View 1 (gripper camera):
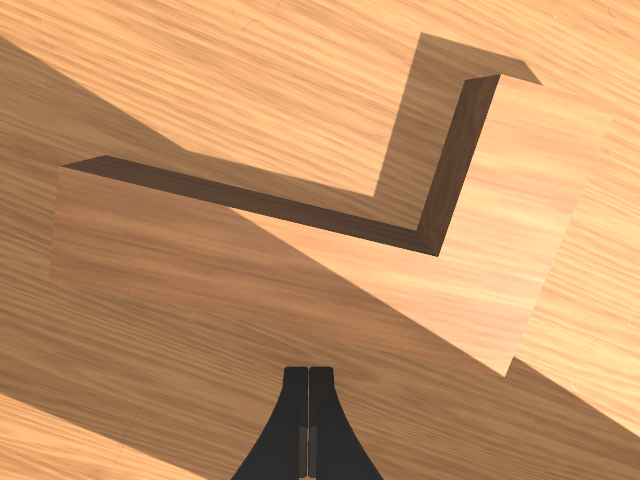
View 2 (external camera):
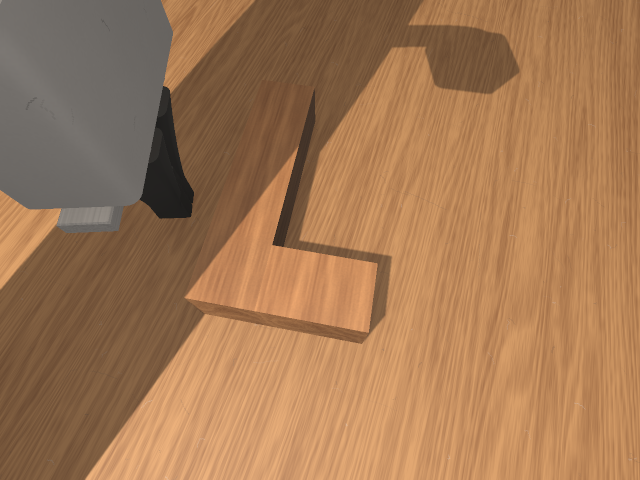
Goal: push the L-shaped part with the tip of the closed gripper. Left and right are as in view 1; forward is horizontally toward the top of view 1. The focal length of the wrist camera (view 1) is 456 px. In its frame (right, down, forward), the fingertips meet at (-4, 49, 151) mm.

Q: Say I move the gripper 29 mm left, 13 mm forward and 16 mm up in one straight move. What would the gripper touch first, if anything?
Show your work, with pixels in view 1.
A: Path of the gripper's tip: (308, 388) to (208, 383)
Height above the table: 8 mm to 24 mm
Nothing is in the way.
Answer: Nothing
